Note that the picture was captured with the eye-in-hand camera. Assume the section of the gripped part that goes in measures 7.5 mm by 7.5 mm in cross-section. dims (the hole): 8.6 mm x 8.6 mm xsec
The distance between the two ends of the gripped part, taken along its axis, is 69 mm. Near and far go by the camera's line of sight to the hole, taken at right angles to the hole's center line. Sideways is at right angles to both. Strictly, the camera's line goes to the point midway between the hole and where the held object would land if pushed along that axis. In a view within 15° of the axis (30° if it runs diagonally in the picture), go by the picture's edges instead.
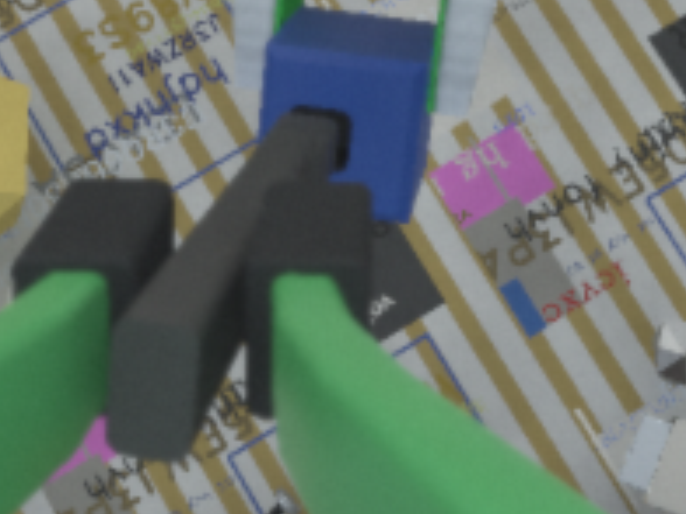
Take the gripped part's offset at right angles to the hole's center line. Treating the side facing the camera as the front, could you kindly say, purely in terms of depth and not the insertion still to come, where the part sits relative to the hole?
In front of it

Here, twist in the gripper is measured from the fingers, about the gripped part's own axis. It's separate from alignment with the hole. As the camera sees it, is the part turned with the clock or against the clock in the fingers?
with

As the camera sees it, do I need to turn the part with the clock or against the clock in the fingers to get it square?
against

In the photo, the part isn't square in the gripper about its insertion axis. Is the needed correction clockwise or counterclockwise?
Counterclockwise
